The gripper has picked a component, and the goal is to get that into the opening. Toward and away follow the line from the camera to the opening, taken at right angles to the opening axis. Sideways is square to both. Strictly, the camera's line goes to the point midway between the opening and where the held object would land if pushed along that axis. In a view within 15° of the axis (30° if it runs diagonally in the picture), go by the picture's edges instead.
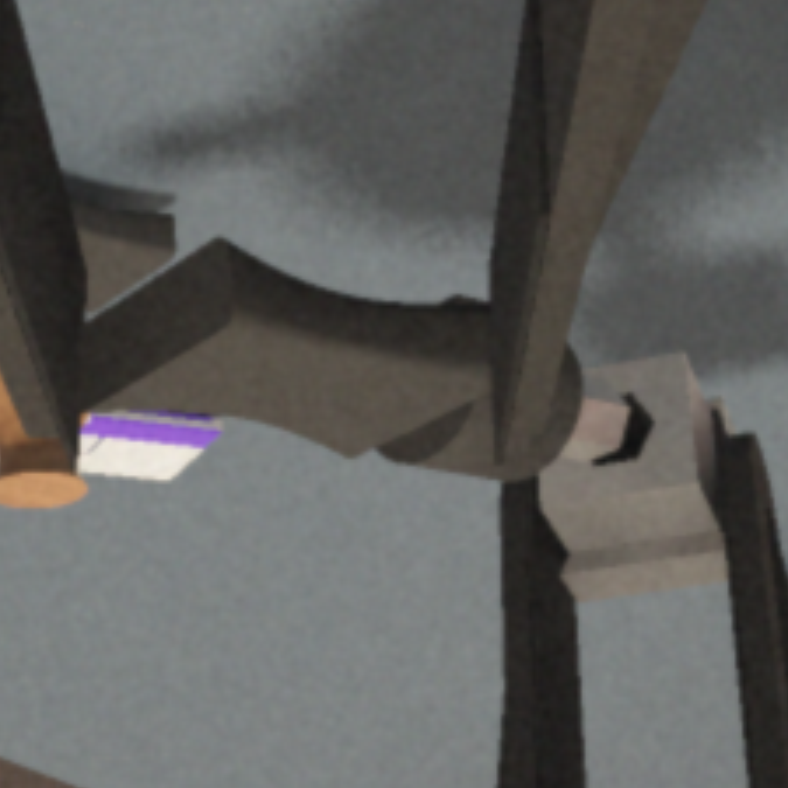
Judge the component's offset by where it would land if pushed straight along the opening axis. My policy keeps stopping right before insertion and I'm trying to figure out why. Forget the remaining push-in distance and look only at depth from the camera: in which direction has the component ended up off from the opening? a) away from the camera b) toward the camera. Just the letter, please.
b
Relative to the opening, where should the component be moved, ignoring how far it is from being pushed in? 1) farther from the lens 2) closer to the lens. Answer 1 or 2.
1
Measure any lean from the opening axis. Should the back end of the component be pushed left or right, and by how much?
Right, 32°
